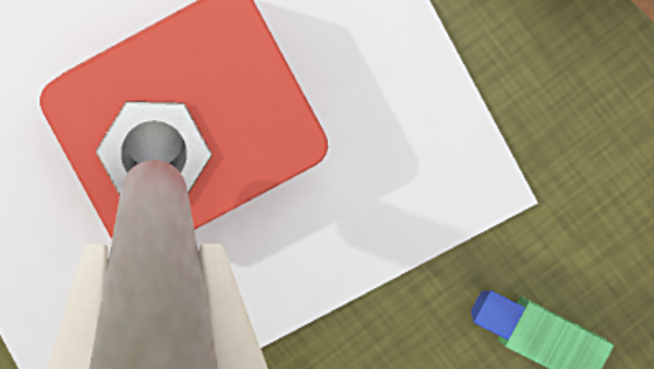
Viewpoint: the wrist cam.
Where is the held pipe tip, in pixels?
(154, 193)
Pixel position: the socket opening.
(153, 153)
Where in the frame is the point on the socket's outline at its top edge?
(153, 120)
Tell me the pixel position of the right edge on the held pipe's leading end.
(187, 193)
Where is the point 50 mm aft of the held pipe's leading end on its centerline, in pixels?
(154, 264)
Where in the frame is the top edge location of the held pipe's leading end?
(154, 160)
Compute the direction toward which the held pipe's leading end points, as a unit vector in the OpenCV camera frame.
[0.03, -0.04, 1.00]
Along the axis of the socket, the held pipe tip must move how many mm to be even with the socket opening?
Unclear when looking along the axis: probably 11 to 33 mm. A side view would help.
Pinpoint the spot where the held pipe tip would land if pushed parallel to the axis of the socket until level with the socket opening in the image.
(153, 171)
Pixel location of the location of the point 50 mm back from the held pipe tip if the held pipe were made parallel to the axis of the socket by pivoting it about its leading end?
(155, 261)
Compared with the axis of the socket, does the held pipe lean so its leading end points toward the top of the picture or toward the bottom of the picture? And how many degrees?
Up, 1°
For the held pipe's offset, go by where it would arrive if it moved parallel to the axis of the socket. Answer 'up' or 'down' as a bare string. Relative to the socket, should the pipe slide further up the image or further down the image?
up
